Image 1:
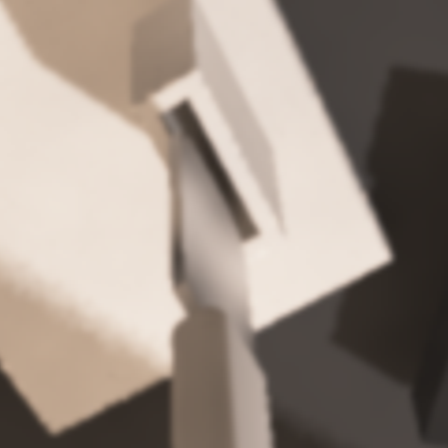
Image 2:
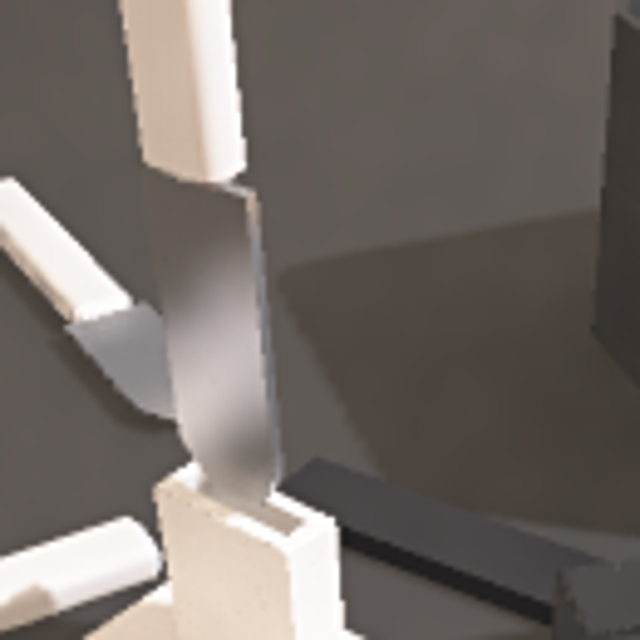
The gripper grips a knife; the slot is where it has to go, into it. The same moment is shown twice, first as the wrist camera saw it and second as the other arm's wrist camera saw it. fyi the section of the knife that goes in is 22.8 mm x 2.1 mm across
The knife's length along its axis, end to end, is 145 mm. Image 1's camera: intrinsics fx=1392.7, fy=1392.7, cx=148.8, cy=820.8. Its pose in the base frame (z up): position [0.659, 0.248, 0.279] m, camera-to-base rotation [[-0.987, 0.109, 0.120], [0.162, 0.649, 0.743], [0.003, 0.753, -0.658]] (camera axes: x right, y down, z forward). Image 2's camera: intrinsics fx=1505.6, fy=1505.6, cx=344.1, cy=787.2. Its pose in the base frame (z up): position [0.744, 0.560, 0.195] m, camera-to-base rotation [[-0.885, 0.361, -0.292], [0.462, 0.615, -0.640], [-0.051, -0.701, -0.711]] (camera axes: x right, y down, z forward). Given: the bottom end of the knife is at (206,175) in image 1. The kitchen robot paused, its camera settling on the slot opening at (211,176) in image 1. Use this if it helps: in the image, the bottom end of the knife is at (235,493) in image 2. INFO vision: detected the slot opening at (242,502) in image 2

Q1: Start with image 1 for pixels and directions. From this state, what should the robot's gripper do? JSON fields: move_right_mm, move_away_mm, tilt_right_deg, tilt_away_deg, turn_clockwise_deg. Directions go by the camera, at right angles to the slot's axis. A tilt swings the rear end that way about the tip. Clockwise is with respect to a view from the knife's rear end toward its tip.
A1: {"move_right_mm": 0.7, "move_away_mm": 1.0, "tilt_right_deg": 0, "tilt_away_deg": 0, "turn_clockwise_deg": 0}
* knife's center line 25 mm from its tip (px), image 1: (211,247)
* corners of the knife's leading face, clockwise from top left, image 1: (185,142), (191,139), (227,206), (221,209)
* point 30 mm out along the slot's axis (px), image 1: (217,264)
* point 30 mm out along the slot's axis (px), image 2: (224,345)
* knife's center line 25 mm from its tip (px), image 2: (219,363)
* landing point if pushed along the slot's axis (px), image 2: (236,500)
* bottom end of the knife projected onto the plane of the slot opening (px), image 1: (206,171)
